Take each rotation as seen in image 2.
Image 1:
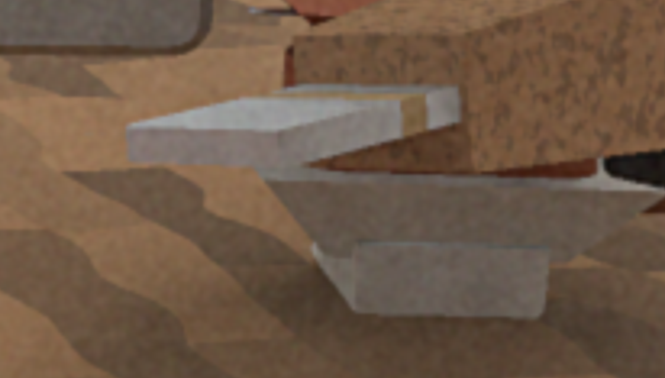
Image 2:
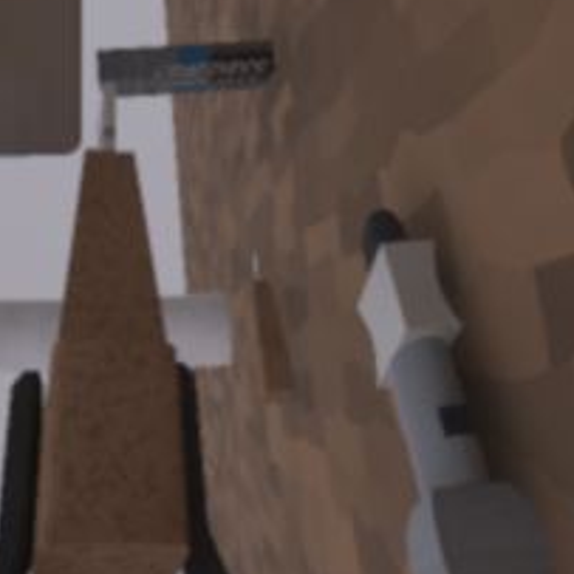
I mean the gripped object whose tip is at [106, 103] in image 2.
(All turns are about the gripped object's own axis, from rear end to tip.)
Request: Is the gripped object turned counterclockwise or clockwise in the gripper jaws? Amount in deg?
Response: Clockwise, 10°
